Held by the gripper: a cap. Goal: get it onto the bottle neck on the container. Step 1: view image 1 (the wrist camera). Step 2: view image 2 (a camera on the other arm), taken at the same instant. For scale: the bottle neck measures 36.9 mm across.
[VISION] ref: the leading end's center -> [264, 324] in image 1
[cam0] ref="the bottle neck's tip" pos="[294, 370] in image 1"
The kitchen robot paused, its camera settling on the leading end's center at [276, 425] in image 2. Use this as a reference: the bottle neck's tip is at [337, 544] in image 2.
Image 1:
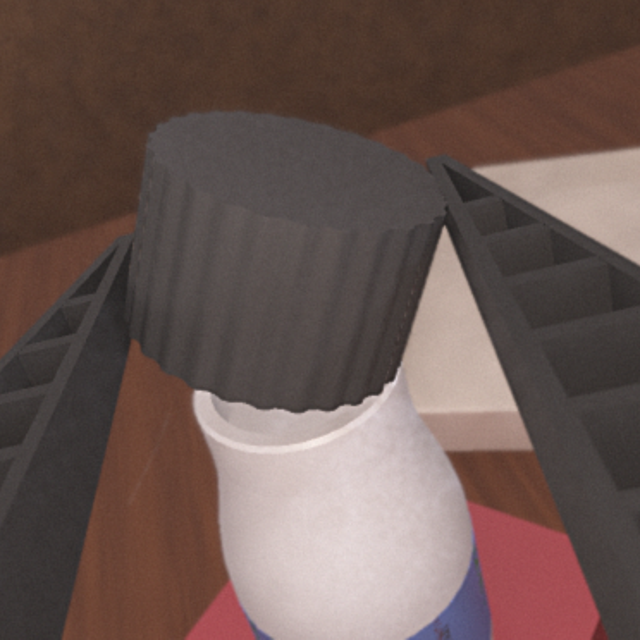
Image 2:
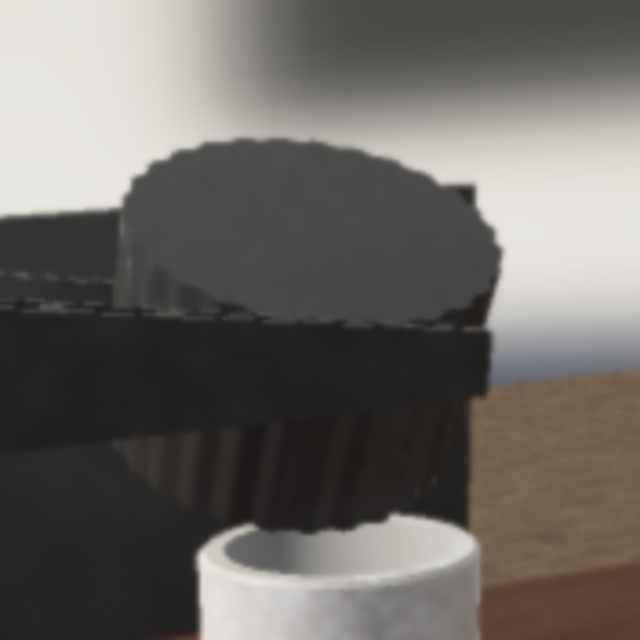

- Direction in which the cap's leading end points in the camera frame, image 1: [-0.20, 0.89, 0.40]
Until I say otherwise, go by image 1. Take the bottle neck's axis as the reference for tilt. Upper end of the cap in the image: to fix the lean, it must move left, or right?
left
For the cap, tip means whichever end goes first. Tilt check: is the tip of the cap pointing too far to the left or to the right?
left
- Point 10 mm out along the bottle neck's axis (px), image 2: [336, 469]
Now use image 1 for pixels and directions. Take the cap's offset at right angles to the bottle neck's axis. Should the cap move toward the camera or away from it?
away
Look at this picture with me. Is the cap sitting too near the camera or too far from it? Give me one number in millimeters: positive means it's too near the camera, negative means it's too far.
+7.3 mm
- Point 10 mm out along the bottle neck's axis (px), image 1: [279, 324]
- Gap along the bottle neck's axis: 16.1 mm
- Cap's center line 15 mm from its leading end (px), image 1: [283, 238]
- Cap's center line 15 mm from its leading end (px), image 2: [295, 320]
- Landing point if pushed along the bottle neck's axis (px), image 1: [289, 400]
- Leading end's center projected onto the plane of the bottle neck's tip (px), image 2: [280, 548]
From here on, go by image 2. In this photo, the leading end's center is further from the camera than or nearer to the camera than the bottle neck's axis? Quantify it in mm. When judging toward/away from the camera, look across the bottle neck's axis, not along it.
Nearer, 0.8 mm
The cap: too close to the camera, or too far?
Too close
